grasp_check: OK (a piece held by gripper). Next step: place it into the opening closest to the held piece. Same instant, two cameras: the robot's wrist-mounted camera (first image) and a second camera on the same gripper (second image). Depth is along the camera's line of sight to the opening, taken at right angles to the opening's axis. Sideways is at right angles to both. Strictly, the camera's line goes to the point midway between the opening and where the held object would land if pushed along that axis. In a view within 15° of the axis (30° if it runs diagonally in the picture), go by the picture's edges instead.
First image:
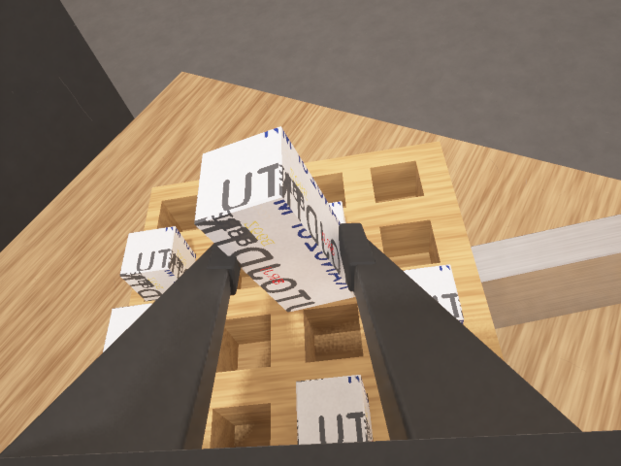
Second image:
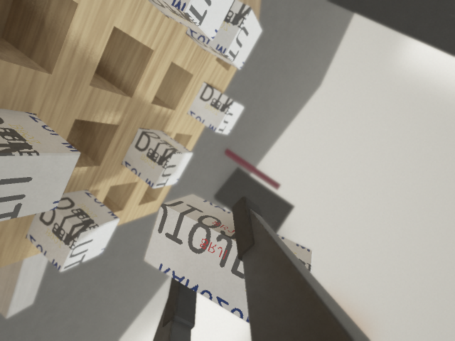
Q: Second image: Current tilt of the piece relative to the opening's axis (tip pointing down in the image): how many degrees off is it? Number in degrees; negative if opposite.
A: 10
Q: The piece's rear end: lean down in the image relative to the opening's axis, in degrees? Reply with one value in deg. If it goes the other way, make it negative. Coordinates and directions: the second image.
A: -10
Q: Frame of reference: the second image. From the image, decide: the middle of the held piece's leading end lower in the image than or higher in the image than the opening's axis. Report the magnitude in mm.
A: lower, 3.6 mm
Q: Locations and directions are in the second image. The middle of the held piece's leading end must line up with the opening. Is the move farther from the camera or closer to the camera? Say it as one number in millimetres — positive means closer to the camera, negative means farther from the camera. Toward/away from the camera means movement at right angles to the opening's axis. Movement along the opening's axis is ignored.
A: -0.5
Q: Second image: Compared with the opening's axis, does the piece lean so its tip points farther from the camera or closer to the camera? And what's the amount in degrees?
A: farther, 6 degrees
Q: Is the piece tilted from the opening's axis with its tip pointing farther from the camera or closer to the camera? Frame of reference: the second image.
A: farther
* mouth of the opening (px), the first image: (332, 332)
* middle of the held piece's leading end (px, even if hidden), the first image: (319, 274)
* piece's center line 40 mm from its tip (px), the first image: (251, 189)
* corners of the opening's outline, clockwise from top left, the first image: (303, 309), (357, 303), (363, 356), (305, 362)
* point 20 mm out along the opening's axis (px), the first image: (323, 308)
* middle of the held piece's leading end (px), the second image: (169, 223)
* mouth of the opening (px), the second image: (89, 145)
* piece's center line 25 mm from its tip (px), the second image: (234, 258)
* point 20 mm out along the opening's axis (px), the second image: (124, 174)
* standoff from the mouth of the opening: 45.8 mm
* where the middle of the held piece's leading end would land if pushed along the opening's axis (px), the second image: (81, 151)
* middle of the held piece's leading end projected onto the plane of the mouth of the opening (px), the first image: (340, 337)
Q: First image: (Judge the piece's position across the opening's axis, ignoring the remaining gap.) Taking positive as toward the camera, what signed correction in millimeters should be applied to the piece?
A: -2.8 mm
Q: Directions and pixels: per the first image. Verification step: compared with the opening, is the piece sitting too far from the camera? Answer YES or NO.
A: NO
